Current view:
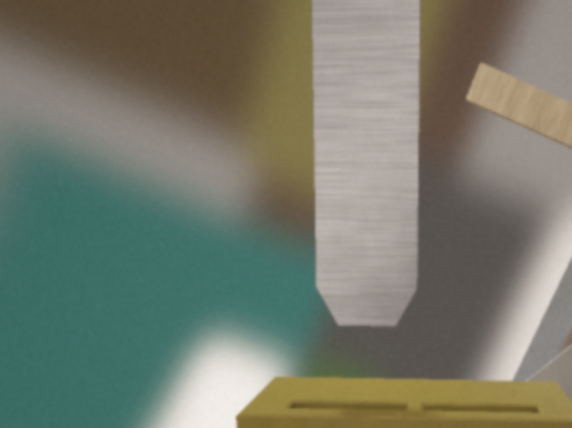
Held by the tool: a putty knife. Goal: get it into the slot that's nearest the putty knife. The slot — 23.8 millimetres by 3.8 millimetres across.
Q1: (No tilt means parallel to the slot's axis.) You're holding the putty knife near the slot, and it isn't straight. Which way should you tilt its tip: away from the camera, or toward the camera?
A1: away

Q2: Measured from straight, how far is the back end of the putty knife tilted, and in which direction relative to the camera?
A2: 8.0°, away from the camera

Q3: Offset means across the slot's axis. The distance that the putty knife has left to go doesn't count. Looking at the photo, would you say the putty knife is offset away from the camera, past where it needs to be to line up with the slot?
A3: Yes

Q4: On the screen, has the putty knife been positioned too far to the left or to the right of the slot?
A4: It has been positioned too far to the right.
